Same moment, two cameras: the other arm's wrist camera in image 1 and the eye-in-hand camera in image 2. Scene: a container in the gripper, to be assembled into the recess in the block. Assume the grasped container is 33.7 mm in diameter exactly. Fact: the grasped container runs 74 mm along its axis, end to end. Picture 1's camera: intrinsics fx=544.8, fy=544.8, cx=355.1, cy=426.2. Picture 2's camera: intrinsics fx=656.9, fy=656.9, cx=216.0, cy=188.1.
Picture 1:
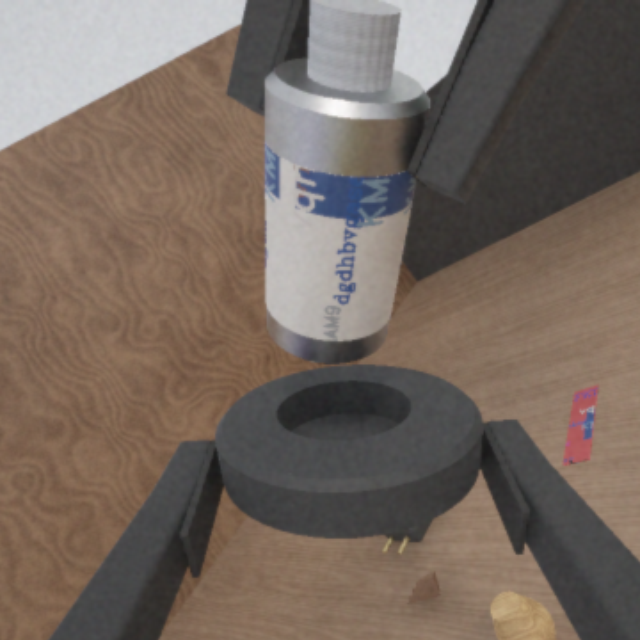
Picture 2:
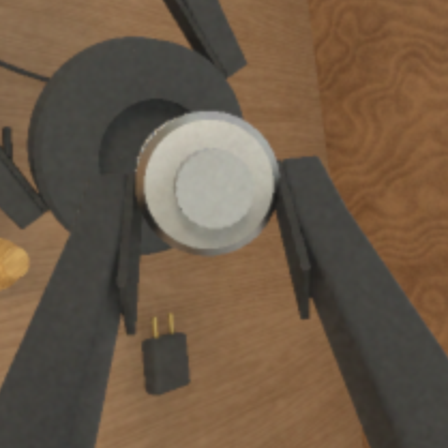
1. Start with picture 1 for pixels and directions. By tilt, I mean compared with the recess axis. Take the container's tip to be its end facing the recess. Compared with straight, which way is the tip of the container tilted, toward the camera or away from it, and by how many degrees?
Away from the camera, 19°
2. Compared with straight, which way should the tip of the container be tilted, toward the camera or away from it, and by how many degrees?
Toward the camera, 19°
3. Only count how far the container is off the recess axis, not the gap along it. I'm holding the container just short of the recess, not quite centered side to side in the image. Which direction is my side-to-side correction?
Rightward.
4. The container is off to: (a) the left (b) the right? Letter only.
a
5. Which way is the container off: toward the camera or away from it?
Away from the camera, 2 mm.
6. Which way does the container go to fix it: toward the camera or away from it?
Toward the camera, 2 mm.
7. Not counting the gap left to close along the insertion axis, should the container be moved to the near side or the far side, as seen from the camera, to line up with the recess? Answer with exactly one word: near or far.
near
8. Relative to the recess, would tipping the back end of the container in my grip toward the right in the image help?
No
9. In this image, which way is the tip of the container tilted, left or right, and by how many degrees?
Left, 8 degrees
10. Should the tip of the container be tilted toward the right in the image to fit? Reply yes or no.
yes
